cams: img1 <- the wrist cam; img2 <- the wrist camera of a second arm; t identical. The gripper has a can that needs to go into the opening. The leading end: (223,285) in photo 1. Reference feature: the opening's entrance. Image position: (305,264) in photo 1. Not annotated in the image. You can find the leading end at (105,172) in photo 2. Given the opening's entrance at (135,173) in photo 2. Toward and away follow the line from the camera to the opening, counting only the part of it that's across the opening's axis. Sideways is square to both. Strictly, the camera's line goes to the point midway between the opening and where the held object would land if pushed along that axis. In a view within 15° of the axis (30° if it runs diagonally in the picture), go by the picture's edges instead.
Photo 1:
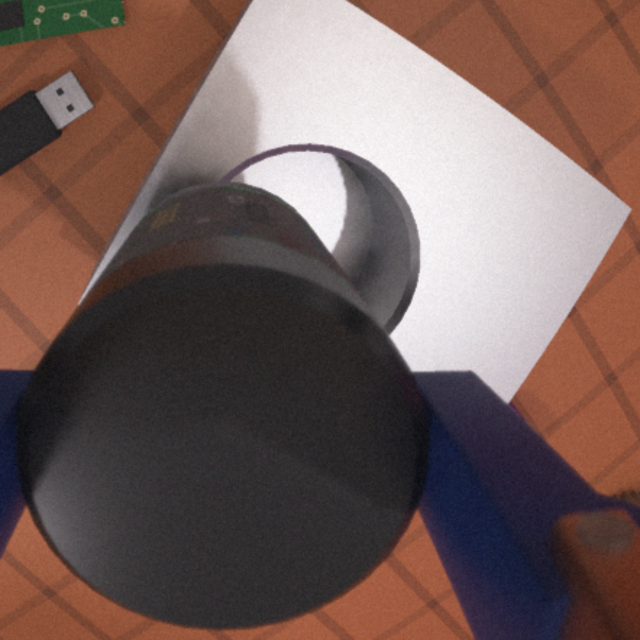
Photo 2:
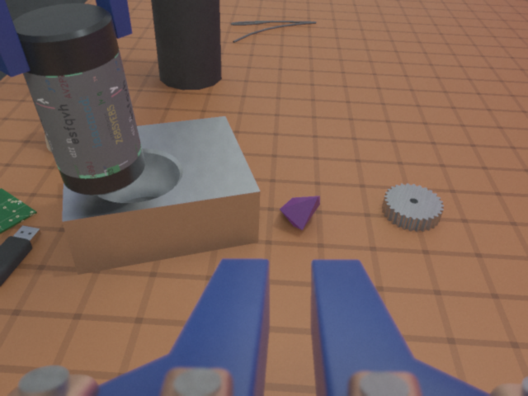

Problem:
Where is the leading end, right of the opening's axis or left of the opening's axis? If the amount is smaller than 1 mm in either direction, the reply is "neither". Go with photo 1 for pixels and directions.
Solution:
Left

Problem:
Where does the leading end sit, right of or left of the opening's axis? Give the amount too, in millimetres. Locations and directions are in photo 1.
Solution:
19 mm left

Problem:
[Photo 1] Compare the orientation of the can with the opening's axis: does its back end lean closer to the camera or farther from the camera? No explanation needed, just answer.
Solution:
Closer

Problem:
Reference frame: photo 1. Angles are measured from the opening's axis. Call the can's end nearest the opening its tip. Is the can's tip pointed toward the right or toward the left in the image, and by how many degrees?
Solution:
Toward the right, 2°

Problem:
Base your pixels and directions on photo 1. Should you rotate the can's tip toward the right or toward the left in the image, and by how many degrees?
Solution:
Toward the left, 2°
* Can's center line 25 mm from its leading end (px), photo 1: (223,316)
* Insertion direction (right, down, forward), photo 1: [-0.01, -0.27, 0.96]
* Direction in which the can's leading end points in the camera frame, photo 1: [0.05, -0.23, 0.97]
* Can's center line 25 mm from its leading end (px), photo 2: (93,134)
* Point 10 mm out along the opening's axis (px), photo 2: (133,160)
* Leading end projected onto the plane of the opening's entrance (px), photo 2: (108,188)
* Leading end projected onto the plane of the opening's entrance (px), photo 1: (220,271)

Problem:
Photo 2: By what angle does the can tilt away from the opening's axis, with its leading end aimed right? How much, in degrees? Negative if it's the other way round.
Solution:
4

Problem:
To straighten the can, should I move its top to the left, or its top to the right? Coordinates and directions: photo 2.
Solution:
Top to the right
